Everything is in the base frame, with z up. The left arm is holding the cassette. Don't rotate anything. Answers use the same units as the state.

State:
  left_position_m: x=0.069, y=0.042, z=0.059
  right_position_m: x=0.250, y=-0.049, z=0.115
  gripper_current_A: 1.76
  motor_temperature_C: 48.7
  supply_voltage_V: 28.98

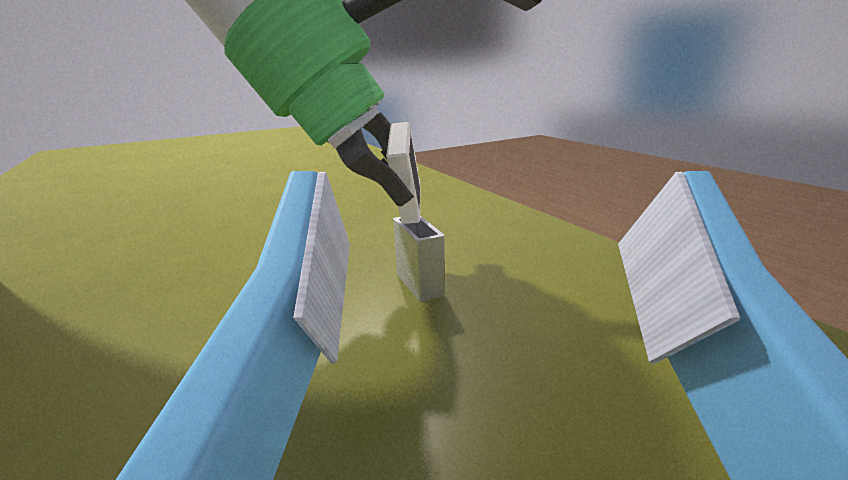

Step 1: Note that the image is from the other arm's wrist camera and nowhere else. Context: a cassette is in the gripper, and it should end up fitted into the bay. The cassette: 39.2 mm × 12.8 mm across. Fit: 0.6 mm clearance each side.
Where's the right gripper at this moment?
x=0.250, y=-0.049, z=0.115
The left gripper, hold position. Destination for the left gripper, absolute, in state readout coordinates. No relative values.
x=0.069, y=0.042, z=0.059
